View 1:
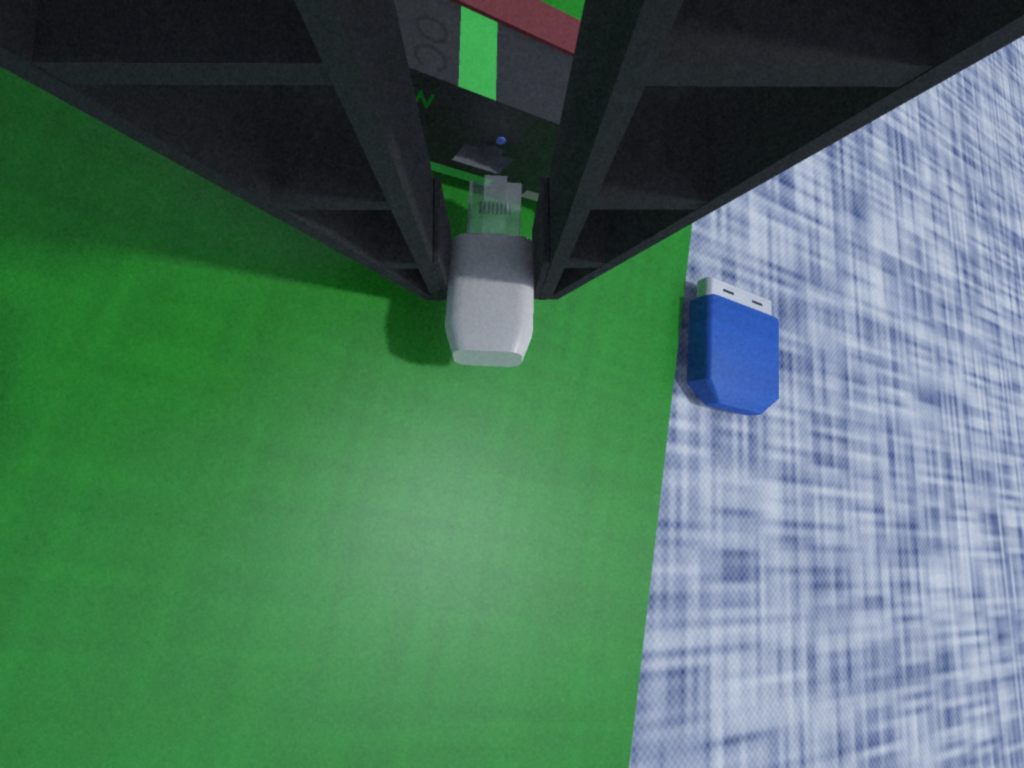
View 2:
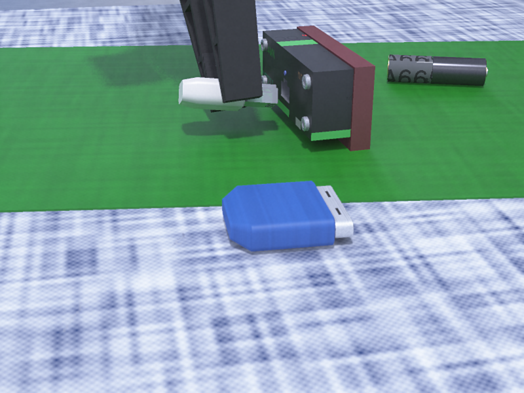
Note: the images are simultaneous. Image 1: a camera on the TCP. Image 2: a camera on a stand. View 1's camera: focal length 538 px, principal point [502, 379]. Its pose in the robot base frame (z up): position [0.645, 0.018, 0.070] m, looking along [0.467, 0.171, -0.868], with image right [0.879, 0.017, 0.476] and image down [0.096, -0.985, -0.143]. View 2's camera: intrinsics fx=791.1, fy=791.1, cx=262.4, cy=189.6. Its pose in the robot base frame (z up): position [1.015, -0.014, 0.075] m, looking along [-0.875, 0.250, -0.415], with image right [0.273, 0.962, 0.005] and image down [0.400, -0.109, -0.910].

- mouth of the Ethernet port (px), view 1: [482, 159]
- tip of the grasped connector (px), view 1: [495, 190]
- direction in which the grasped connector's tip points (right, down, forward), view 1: [0.04, -0.95, 0.31]
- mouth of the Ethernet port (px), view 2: [285, 91]
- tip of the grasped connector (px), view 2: [275, 98]
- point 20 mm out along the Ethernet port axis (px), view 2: [241, 95]
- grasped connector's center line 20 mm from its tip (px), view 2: [230, 95]
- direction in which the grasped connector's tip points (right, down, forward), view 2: [0.97, 0.04, 0.22]
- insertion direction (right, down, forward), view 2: [0.96, -0.11, 0.25]
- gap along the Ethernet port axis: 5.9 mm
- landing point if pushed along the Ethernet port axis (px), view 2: [287, 97]
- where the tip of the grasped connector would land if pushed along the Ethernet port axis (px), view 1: [496, 167]
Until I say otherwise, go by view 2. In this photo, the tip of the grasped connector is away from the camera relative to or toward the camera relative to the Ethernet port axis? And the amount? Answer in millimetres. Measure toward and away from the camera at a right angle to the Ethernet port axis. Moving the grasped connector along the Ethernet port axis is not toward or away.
toward, 3.5 mm
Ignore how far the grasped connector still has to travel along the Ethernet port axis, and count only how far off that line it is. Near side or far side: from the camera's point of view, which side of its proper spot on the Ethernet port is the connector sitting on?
Near side
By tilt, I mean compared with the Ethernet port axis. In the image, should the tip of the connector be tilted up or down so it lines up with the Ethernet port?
up
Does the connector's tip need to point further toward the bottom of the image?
No
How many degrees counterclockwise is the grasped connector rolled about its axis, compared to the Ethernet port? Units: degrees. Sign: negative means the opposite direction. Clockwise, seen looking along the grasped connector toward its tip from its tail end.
27.4
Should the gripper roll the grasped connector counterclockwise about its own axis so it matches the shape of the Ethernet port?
no
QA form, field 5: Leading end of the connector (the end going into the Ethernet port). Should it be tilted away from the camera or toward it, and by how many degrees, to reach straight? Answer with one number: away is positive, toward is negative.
2.6°
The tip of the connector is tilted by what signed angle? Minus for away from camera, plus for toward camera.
+2.6°
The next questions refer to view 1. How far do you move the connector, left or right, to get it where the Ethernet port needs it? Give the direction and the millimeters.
3.1 mm left
